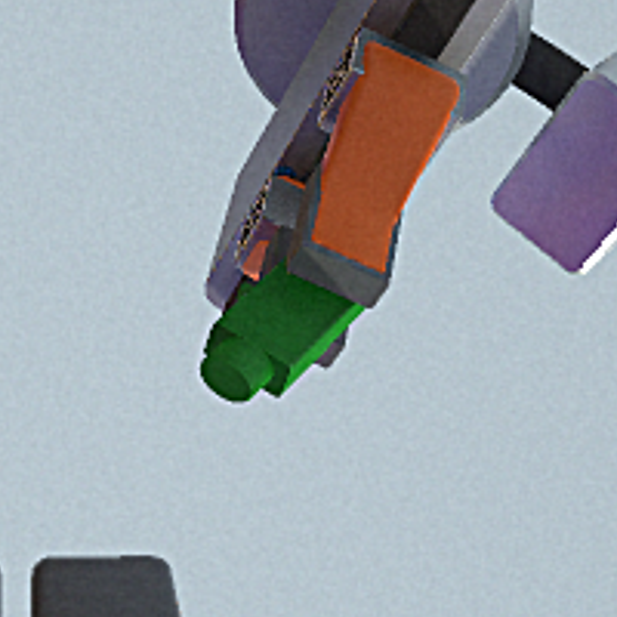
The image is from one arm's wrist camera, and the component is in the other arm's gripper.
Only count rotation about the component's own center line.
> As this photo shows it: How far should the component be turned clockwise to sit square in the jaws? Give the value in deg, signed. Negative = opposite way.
10
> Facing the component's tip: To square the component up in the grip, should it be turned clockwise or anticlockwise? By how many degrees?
Clockwise, 10°
